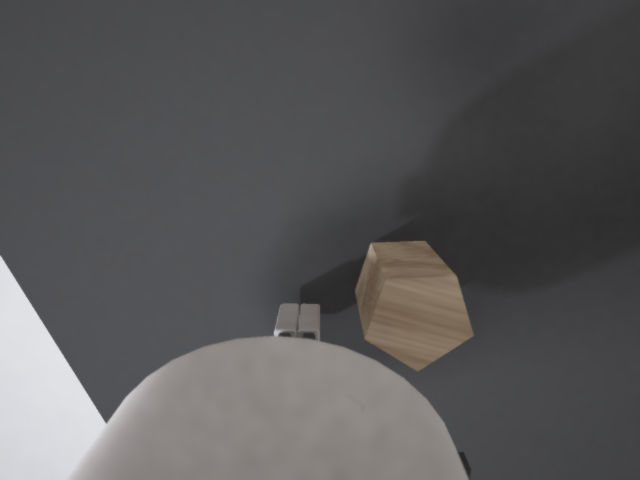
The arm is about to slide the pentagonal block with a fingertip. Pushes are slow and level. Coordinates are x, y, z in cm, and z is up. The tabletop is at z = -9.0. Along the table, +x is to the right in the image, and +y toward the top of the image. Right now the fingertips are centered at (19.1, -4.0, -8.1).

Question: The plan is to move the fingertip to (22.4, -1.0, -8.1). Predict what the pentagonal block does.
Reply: It slides, and turns clockwise by about 30° (seen from above).

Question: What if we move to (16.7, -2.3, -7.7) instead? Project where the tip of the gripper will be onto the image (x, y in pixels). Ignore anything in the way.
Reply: (243, 286)
